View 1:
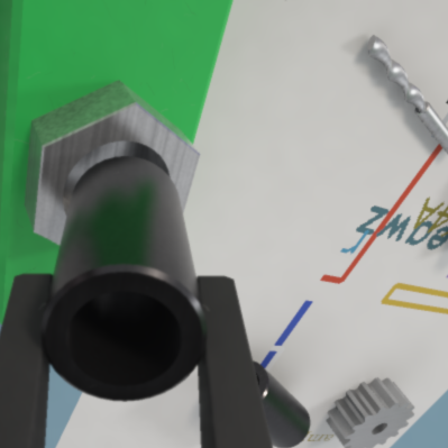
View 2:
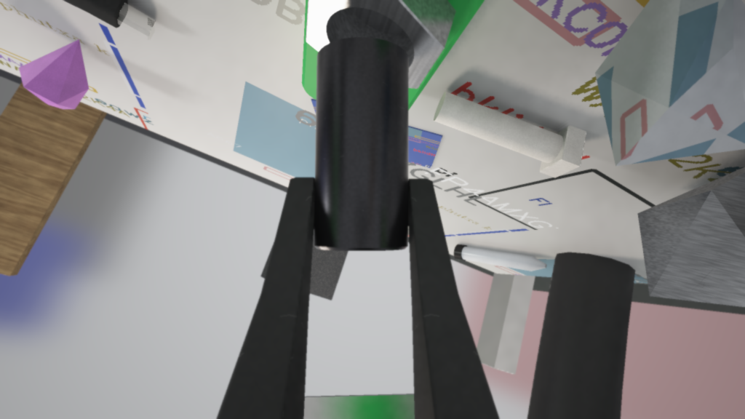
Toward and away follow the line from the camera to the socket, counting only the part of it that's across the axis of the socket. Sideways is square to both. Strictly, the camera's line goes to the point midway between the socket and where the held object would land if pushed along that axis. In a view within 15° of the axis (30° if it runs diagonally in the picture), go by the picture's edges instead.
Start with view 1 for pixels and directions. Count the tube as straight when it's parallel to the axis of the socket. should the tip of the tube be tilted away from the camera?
no
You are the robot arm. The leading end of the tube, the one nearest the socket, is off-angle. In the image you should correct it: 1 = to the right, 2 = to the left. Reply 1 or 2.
2
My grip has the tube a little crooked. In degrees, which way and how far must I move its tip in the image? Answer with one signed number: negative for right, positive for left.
11°
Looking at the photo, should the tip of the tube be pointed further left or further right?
It should be pointed further left.
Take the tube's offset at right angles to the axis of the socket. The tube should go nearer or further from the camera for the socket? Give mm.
Nearer, 1 mm.
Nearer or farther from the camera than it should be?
farther
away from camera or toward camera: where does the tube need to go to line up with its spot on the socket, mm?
toward camera, 1 mm
